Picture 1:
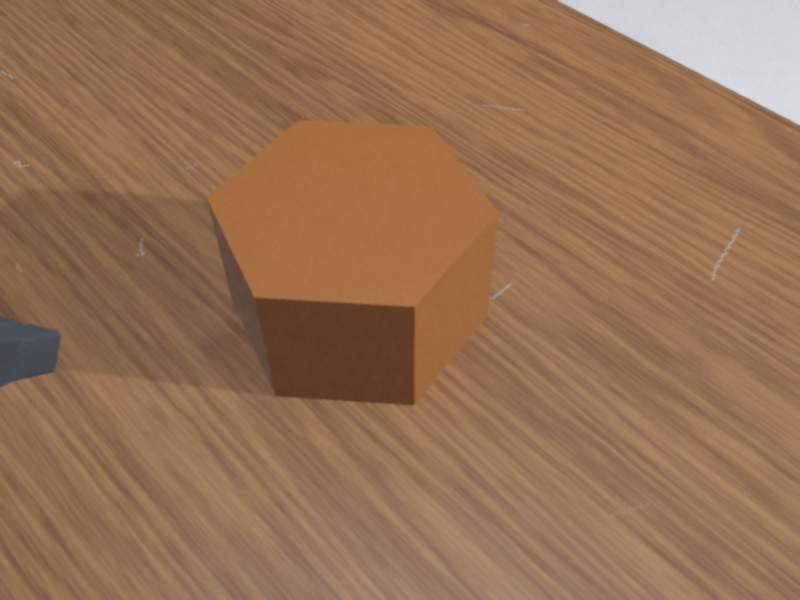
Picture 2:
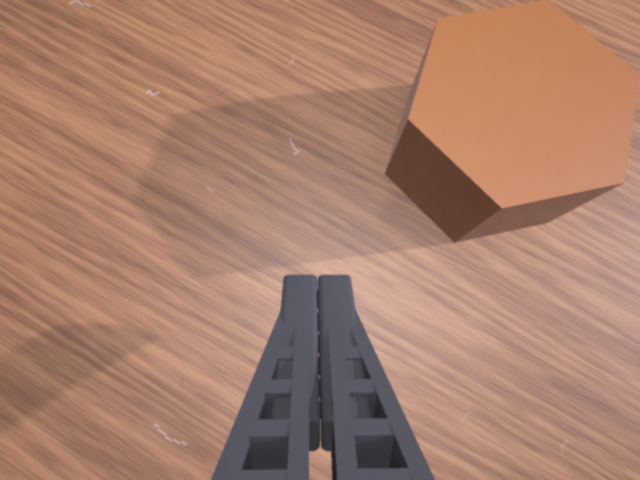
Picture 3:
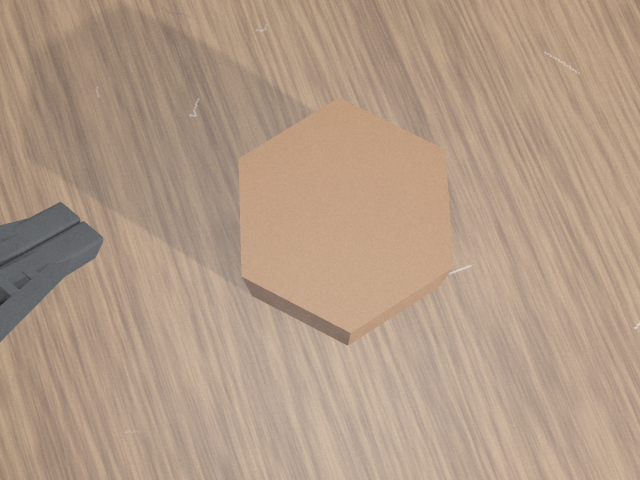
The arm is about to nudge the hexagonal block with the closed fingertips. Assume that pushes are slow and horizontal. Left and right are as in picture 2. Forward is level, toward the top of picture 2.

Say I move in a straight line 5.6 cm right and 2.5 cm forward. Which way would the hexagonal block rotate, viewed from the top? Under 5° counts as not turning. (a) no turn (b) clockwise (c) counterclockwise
c

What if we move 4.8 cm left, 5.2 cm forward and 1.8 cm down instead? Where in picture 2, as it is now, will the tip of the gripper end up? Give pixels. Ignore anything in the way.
[172, 137]

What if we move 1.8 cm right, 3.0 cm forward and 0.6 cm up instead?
[384, 175]

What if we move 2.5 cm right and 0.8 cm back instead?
[412, 320]
